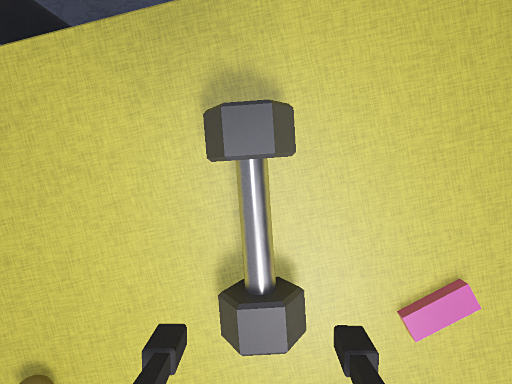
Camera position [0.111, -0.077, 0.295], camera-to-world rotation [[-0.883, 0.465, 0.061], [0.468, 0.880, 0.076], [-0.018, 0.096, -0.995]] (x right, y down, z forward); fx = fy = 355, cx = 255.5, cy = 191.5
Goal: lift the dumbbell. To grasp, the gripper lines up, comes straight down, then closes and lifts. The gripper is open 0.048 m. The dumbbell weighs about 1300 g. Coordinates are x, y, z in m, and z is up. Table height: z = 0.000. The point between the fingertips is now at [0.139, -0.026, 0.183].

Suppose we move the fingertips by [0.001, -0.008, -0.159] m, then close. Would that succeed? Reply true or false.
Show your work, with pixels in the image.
Open fingertips: [224, 225] and [286, 225]
Their height above the table: 0.025 m
Way in: clear.
The fingers overlap it by 0.016 m from their tips.
Width at the pads: 0.024 m
Once gripped, the pads press on it head-on.
Weight: about 1300 g
Center of mass: [256, 225], 0.001 m horizontally from the middle of where it's gripped
The pads can hold that.
Answer: true
